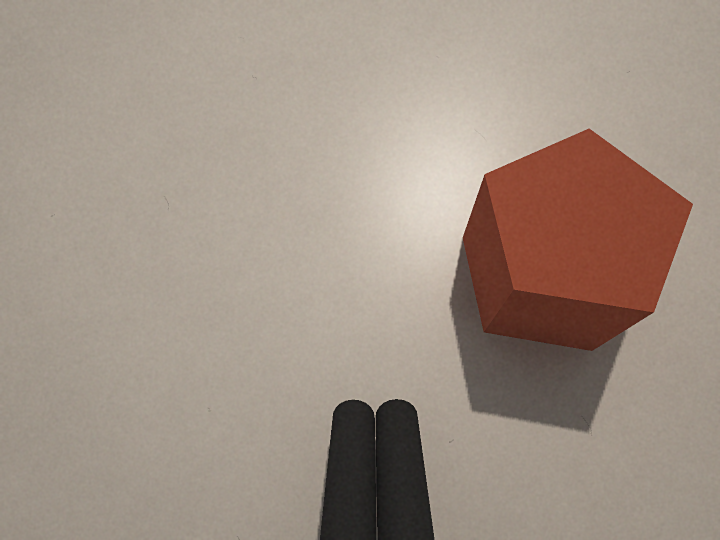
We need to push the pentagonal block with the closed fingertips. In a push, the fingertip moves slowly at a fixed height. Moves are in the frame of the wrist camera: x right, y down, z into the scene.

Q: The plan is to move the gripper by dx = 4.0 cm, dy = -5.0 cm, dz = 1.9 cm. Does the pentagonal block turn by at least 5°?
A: Yes

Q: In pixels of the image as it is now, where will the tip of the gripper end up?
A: (492, 254)

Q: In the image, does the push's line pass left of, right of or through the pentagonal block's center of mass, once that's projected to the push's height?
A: Left of it
